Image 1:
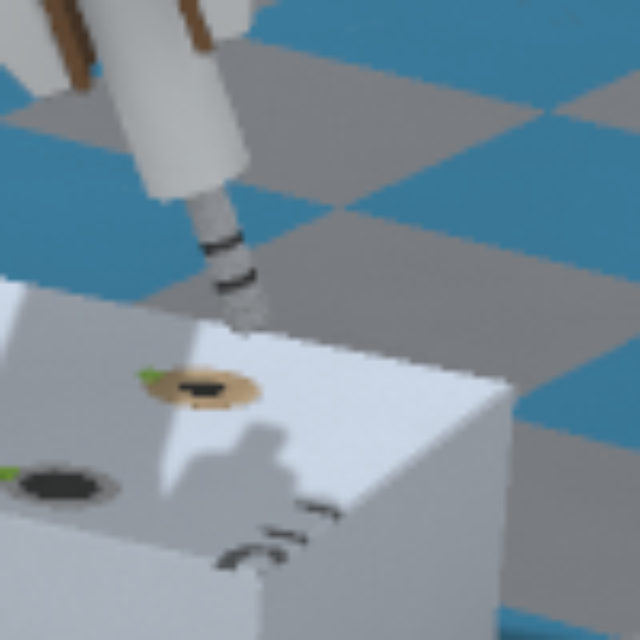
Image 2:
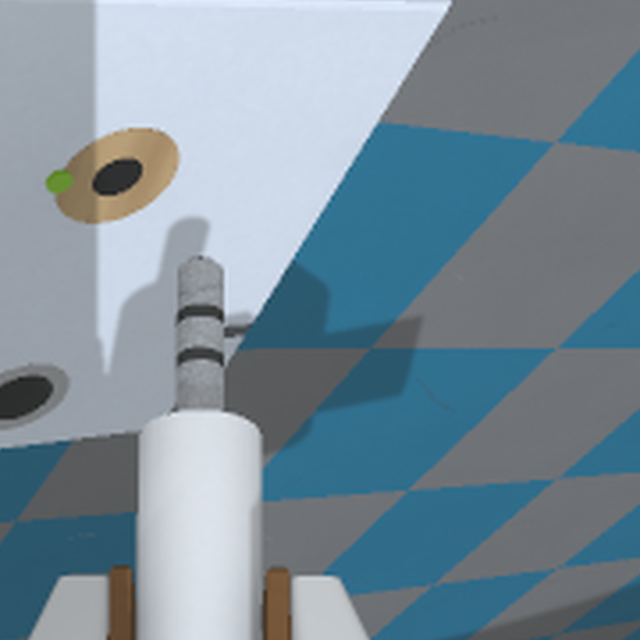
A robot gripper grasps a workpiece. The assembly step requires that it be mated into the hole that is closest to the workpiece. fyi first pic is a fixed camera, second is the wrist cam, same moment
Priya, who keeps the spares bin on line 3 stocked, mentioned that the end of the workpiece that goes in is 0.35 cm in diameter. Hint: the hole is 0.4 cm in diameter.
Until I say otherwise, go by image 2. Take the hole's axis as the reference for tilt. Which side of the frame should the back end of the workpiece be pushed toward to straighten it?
Right

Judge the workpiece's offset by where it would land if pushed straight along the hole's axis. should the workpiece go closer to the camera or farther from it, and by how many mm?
closer to the camera, 4.6 mm

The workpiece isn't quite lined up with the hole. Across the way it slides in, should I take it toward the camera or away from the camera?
toward

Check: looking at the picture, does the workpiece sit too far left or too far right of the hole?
Too far right
